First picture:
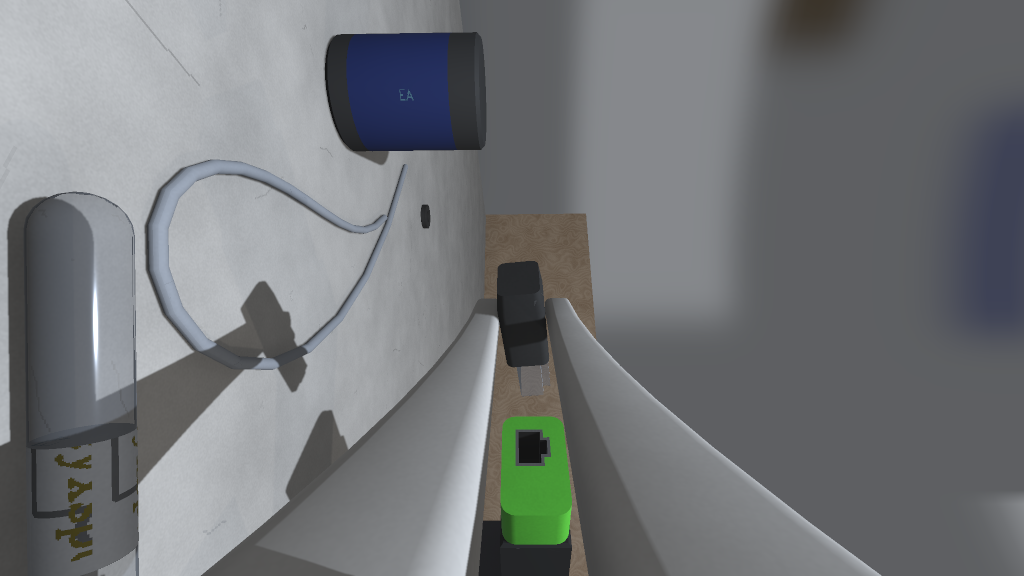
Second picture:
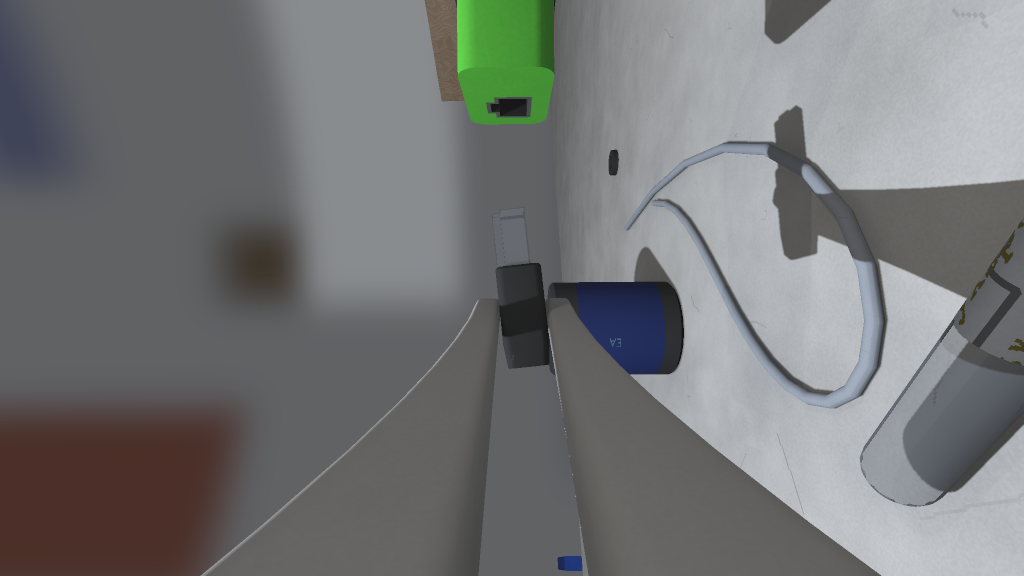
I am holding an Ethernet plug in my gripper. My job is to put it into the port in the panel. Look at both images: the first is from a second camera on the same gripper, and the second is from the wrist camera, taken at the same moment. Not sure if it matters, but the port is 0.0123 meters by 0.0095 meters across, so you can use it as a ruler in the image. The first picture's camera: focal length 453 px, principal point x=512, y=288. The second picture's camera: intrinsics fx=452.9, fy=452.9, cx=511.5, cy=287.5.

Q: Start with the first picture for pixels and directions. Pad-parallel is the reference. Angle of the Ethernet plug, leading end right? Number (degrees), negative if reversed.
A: 5.6

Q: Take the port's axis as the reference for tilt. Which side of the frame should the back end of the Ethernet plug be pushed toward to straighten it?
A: Right

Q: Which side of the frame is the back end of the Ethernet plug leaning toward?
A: Left

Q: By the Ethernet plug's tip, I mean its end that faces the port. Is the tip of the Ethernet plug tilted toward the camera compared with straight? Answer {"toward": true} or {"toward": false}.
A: {"toward": false}

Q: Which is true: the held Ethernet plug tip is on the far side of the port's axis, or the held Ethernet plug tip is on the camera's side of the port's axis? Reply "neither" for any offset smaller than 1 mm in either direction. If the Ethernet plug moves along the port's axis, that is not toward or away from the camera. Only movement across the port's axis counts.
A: Far side

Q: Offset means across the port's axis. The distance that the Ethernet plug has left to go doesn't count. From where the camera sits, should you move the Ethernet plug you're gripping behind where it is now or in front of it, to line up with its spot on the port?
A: In front

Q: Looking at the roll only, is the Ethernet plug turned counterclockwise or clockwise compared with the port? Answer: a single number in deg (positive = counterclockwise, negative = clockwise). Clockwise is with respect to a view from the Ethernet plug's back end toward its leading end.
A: 0.0

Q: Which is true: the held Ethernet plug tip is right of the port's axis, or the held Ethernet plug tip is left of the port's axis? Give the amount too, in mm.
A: Right, 0.4 mm
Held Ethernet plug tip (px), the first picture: x=531, y=380
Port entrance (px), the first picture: x=529, y=447
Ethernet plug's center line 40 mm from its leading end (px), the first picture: x=518, y=280
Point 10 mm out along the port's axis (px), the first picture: x=529, y=427
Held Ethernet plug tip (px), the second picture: x=512, y=213
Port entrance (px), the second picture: x=513, y=107
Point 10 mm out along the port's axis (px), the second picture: x=513, y=146
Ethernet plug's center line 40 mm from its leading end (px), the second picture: x=528, y=361
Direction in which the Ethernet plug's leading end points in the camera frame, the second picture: [-0.11, -0.99, 0.10]
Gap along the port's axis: 27.3 mm
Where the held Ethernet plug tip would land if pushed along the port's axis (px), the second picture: x=511, y=112
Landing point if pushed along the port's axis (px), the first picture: x=531, y=438

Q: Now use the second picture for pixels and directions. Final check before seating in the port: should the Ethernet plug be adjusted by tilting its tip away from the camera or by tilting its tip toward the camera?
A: It should be adjusted by tilting its tip 7.2° toward the camera.

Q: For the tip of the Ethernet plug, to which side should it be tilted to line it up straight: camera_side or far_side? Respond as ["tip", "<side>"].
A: ["tip", "camera_side"]
